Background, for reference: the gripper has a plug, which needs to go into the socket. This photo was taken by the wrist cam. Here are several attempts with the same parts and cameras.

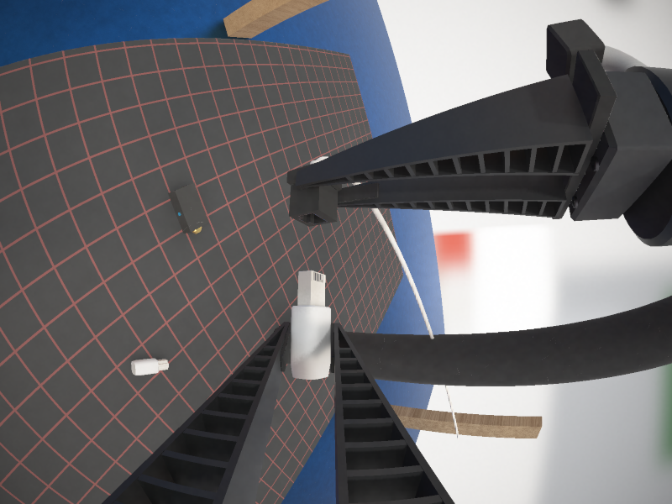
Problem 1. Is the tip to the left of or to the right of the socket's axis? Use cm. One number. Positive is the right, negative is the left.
0.01
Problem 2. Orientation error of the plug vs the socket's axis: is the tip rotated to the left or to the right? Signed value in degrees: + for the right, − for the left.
0
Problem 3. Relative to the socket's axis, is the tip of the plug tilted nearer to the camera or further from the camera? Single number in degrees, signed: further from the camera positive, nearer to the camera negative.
0
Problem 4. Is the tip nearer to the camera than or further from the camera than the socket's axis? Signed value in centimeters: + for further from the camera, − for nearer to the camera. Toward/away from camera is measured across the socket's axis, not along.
0.01
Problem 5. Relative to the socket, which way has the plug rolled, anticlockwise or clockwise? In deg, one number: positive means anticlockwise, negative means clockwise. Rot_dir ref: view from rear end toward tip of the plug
0
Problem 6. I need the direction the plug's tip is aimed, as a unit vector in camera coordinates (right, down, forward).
[0.01, -0.97, 0.25]
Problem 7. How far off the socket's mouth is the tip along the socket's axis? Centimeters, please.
2.54 cm

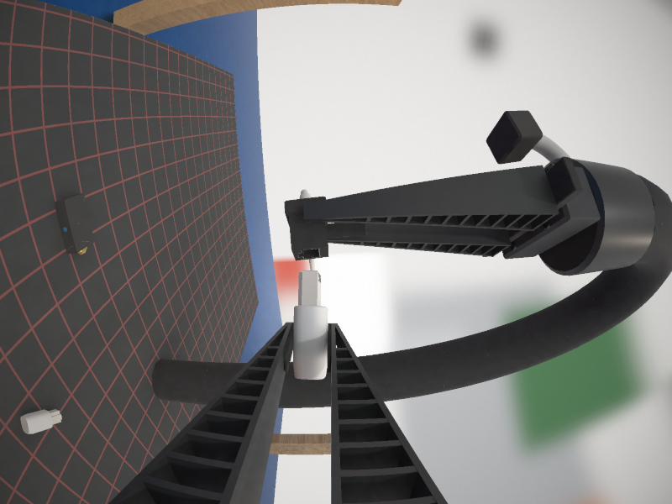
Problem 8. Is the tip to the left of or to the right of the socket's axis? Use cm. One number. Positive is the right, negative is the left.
-0.04
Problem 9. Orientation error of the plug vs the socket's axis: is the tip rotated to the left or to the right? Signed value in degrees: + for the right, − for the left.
7
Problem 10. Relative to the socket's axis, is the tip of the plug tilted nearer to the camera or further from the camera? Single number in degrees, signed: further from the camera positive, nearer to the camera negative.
-4
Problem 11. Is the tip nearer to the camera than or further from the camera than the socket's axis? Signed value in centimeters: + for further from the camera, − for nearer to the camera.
-0.16
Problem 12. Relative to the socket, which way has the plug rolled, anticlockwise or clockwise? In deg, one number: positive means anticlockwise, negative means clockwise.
6
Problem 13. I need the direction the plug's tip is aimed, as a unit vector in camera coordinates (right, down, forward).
[0.01, -0.97, 0.25]
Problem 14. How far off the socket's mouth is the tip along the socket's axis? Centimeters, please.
0.95 cm

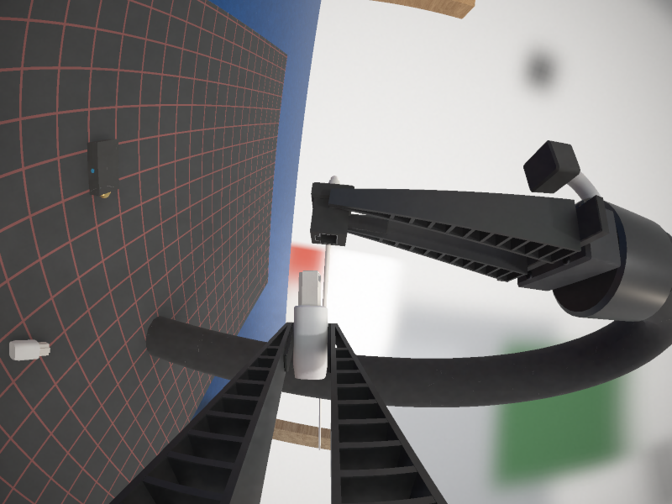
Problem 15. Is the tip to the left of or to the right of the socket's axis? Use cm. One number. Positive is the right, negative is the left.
-0.56
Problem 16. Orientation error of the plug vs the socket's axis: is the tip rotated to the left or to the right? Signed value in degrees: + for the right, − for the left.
-5
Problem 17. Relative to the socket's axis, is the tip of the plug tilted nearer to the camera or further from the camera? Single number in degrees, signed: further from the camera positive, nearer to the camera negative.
-2
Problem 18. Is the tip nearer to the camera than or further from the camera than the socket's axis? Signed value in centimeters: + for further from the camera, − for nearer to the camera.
0.10
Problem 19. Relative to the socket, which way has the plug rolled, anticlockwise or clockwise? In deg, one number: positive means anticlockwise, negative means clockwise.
5
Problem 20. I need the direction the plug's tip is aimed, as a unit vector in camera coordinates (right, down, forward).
[0.01, -0.97, 0.25]
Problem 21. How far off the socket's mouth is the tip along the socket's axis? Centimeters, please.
1.62 cm

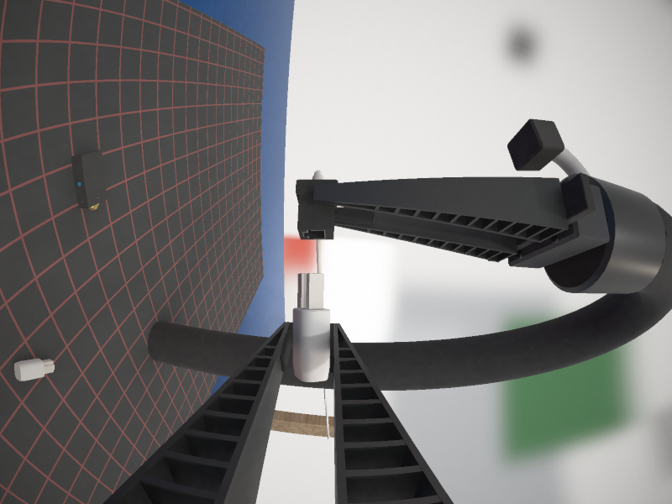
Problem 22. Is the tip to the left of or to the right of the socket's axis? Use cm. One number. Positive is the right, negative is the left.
-0.16
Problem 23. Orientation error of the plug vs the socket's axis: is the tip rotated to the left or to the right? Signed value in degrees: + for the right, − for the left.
0
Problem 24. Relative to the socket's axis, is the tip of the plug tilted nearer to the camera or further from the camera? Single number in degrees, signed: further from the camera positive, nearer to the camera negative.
-7
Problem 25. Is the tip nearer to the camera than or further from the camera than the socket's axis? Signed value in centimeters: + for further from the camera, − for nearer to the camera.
-0.40
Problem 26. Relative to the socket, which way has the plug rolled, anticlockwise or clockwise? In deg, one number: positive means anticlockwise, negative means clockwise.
-25
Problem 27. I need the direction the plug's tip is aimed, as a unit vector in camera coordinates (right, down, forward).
[0.01, -0.99, 0.12]
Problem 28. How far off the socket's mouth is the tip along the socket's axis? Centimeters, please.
1.90 cm

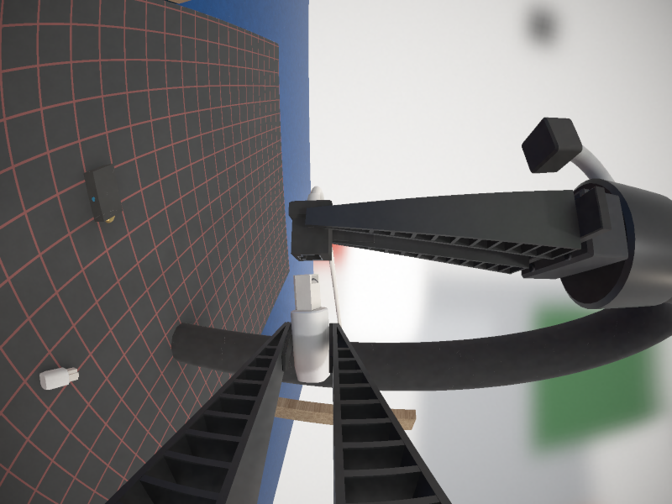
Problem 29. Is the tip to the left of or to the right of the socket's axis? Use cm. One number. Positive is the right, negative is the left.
-0.20
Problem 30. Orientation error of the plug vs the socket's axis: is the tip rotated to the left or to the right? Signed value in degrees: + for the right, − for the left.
-4
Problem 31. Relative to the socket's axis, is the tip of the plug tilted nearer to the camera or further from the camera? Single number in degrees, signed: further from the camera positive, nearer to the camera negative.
-8
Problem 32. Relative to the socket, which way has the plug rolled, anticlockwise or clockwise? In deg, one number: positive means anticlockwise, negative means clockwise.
12
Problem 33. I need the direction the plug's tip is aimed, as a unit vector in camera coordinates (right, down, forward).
[-0.06, -1.00, 0.07]
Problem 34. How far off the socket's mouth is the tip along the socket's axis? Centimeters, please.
0.84 cm

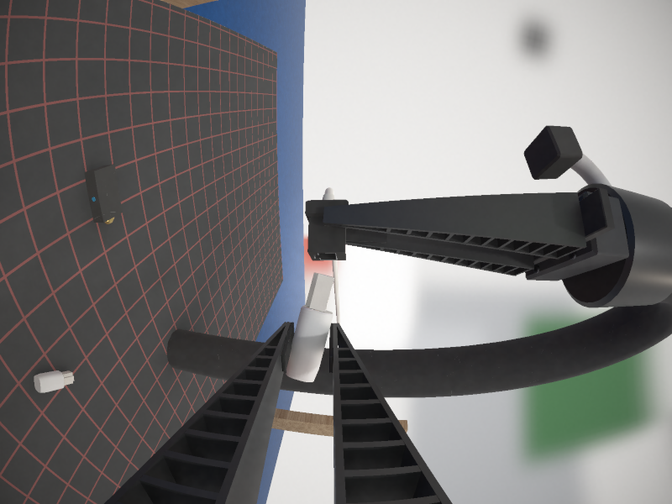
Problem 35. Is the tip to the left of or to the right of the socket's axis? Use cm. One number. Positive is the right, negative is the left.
-0.03
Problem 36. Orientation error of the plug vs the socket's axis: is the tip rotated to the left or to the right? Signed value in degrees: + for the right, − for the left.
14
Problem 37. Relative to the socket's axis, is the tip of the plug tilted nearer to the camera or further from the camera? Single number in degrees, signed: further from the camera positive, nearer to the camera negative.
-8
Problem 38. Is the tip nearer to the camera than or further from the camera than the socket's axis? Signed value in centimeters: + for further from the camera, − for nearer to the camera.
-0.47
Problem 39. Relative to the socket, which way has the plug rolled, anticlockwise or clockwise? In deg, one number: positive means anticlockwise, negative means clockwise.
-4
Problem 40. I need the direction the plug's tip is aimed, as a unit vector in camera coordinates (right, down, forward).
[0.25, -0.96, 0.11]
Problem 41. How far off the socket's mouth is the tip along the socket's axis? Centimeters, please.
0.96 cm

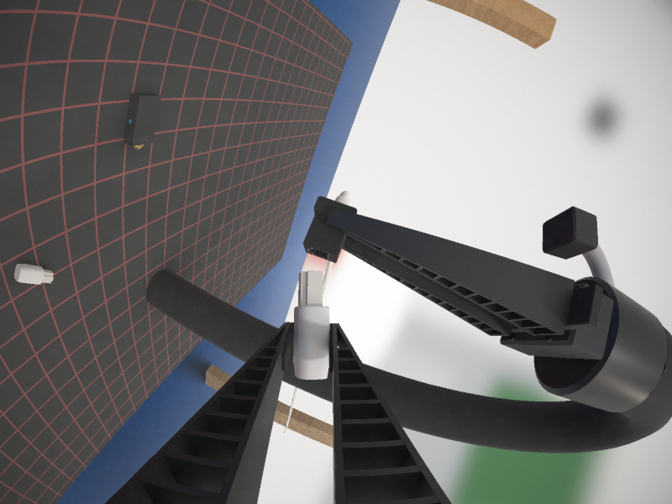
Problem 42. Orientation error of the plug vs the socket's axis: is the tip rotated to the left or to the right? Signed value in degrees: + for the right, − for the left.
-20
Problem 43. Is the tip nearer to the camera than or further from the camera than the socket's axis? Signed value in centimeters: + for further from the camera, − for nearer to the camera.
-0.54
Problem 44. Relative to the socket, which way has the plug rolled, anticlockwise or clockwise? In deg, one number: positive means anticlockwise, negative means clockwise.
-18
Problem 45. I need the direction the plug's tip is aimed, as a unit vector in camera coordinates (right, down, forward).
[0.01, -0.97, 0.25]
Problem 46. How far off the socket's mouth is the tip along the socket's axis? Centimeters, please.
1.06 cm

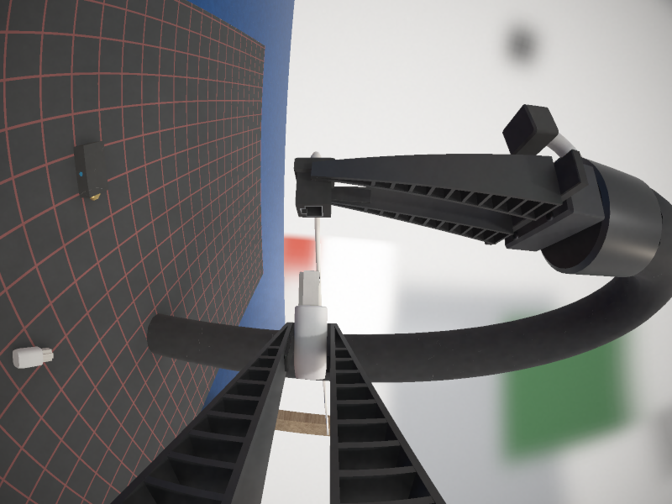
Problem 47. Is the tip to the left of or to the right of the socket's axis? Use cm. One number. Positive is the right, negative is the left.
0.00
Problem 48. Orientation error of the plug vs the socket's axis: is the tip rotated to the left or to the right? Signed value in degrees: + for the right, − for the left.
0
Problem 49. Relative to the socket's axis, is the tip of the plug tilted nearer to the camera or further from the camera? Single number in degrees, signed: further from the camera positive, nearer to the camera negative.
0
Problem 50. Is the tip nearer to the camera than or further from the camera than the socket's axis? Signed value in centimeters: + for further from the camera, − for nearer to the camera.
0.00
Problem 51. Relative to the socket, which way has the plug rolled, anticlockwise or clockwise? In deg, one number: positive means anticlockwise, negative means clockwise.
0
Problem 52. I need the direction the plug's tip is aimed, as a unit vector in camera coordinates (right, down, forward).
[0.01, -0.97, 0.25]
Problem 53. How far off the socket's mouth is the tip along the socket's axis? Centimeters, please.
2.93 cm
